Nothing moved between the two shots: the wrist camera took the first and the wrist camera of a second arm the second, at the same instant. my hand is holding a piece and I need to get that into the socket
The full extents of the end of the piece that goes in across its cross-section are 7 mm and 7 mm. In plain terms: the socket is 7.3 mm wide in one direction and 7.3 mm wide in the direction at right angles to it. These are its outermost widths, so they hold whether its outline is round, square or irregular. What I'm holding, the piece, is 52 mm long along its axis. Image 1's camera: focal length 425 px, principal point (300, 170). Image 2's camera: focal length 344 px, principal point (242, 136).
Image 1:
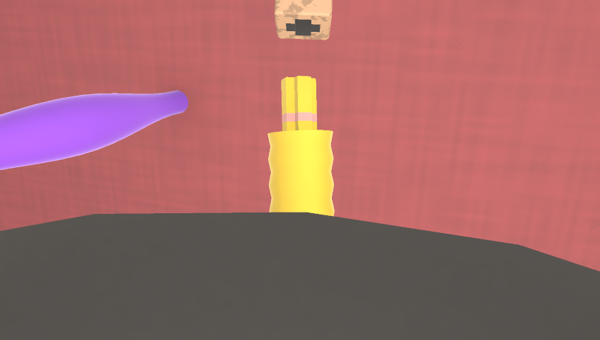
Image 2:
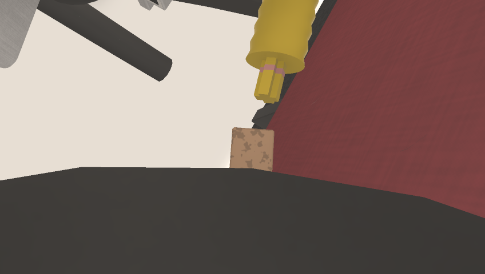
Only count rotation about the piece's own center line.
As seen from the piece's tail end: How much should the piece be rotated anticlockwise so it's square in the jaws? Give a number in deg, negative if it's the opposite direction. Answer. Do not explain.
22

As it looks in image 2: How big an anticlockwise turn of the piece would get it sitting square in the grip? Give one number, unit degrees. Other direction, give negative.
-22

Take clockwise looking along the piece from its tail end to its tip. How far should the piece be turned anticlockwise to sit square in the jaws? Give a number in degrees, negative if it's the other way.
22
